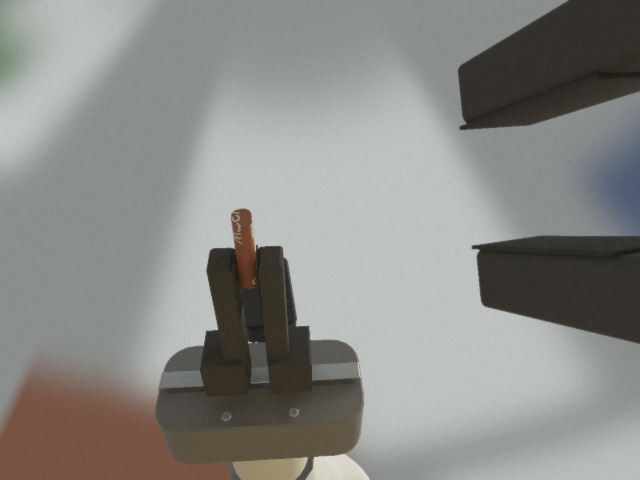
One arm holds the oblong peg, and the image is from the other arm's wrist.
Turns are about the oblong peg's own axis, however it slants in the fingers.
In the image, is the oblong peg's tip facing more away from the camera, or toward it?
toward

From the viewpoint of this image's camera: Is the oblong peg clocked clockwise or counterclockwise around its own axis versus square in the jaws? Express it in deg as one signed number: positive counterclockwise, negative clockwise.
5.4
